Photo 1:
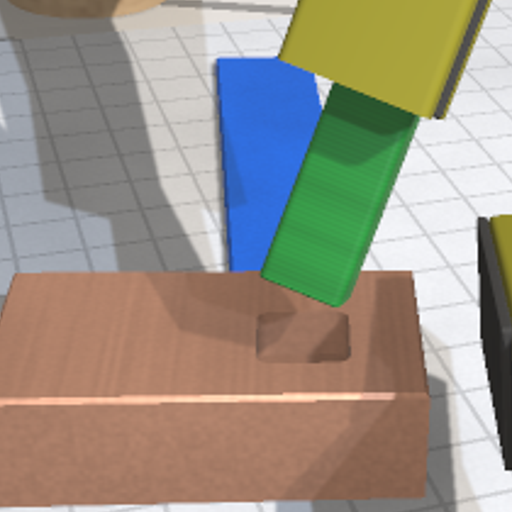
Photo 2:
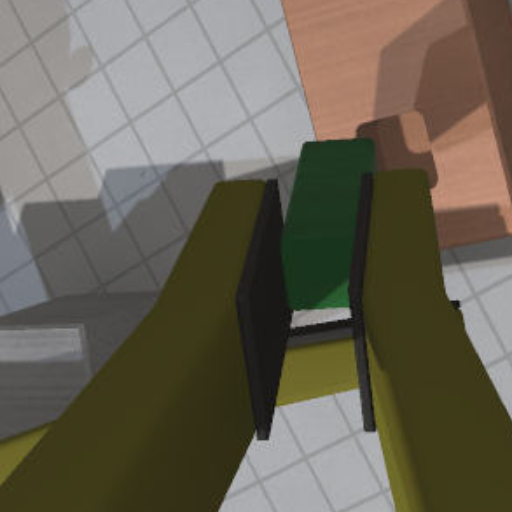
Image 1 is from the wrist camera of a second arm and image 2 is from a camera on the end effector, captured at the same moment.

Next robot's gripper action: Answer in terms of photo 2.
Tilt the gripped component's rear end 22° up in the image and 20° farther from the camera, pivoting on its leading end. Turn it 15° counterclockwise, as seen from its rear end. Move the gripped component 3.9 mm closer to the camera. Then slide it straight in.
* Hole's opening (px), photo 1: [303, 336]
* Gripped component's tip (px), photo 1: [305, 287]
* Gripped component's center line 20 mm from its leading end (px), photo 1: [366, 128]
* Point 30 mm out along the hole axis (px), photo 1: [302, 112]
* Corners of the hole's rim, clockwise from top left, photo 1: [257, 311], [348, 311], [351, 362], [254, 363]
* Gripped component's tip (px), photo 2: [341, 172]
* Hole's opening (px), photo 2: [396, 156]
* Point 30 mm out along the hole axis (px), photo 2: [284, 187]
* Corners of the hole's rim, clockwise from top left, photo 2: [352, 125], [421, 108], [440, 186], [372, 202]
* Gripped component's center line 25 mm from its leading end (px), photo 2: [328, 255]
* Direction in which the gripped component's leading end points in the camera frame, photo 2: [-0.07, -0.41, 0.91]
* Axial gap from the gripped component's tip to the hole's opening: 9.3 mm
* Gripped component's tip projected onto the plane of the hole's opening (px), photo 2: [373, 163]
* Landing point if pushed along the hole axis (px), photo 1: [305, 354]
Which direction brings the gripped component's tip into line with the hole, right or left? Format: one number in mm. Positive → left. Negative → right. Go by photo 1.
0.2
